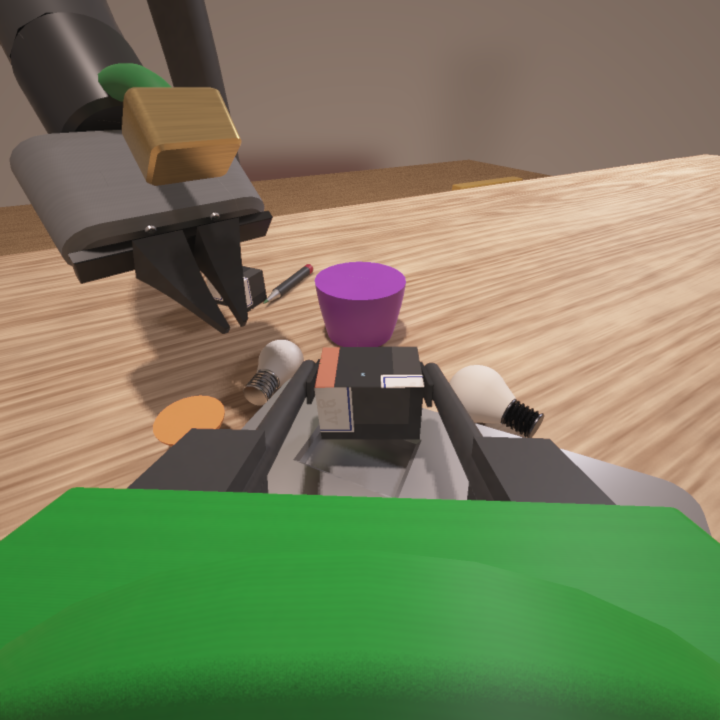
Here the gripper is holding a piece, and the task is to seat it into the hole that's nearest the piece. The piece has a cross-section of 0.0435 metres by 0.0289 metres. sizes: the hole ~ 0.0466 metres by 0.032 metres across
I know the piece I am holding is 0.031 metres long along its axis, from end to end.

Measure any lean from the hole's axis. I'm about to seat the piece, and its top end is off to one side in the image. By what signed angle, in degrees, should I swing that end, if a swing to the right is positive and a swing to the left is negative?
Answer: 2°
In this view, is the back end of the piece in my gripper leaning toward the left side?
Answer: Yes
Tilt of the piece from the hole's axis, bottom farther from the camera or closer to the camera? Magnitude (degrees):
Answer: closer, 1°
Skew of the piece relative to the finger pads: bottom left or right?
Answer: right
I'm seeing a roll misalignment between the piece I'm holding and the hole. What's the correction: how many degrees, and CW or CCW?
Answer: 22° CW
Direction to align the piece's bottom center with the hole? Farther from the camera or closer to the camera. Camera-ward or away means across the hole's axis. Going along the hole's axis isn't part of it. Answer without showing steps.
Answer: closer
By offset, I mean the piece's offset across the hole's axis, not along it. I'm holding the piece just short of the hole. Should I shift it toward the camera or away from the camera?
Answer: I should shift it toward the camera.
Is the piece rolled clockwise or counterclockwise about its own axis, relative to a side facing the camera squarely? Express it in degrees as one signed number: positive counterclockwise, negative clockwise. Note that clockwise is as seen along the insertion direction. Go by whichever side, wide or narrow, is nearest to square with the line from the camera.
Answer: -2
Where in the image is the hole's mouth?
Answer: (359, 449)
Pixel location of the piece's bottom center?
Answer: (370, 416)
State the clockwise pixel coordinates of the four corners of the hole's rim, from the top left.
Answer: (331, 413), (416, 441), (394, 495), (299, 458)
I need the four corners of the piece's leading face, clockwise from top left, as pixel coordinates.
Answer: (328, 397), (414, 396), (419, 440), (321, 439)
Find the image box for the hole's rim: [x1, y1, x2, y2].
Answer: [299, 413, 416, 495]
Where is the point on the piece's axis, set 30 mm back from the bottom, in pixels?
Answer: (369, 366)
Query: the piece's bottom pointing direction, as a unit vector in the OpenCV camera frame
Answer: [0.04, 0.81, 0.58]
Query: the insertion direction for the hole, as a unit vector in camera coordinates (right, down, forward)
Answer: [0.00, 0.80, 0.60]
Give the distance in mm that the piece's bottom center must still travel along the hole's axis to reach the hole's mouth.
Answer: 11.4 mm
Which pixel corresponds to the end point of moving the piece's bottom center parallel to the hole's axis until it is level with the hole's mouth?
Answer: (370, 433)
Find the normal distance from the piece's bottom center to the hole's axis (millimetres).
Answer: 11.6 mm
